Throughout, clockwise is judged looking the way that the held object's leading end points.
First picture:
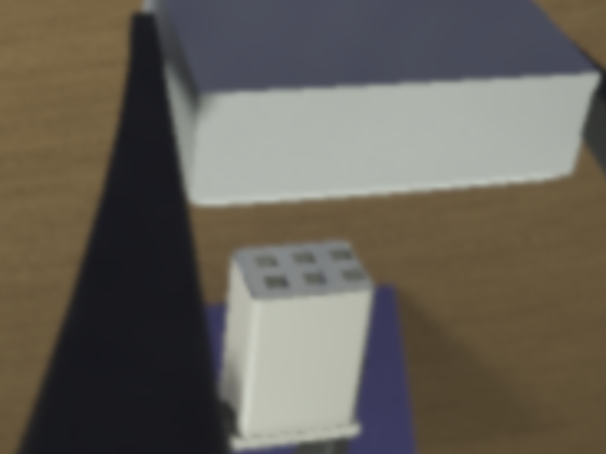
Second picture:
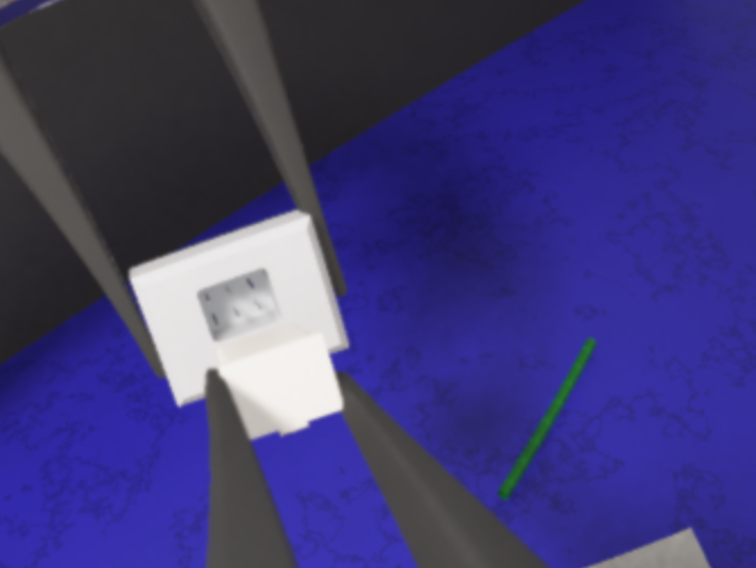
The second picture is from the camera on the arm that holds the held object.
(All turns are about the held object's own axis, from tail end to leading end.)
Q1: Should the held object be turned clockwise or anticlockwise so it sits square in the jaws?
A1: Clockwise
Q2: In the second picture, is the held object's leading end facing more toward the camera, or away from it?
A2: Away
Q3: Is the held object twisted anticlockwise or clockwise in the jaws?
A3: Anticlockwise
